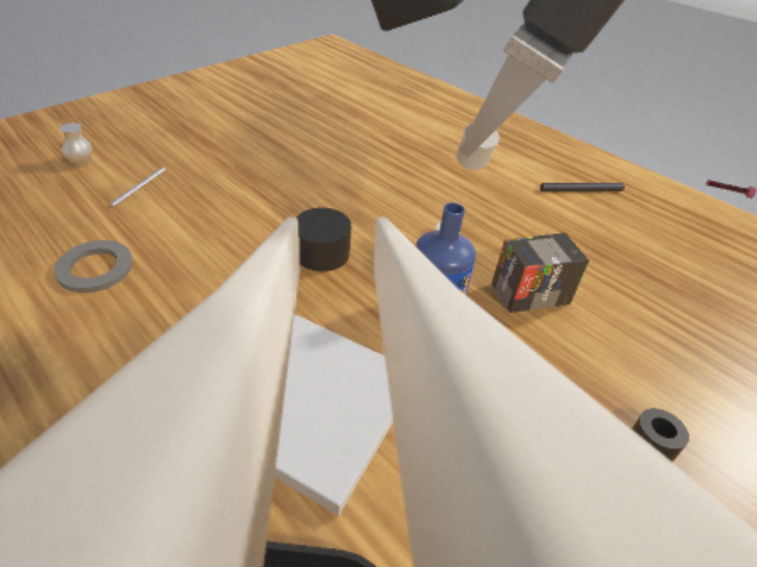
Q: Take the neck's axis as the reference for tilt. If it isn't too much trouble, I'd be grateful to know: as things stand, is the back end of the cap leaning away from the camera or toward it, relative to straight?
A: Toward

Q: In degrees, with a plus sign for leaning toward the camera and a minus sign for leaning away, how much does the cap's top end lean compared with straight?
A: +17°

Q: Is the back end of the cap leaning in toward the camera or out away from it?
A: toward

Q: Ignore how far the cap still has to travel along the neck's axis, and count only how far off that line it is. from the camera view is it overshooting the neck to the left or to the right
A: to the right

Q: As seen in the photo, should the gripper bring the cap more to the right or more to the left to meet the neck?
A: It should bring it more to the left.

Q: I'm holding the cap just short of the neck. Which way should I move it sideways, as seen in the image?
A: Left.

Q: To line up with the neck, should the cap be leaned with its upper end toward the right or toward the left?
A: Its upper end should be leaned toward the left.

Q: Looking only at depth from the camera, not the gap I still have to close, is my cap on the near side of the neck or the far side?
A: It's on the far side.

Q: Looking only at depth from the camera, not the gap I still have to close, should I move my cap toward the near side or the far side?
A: Toward the near side.

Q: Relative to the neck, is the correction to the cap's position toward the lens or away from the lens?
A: Toward the lens
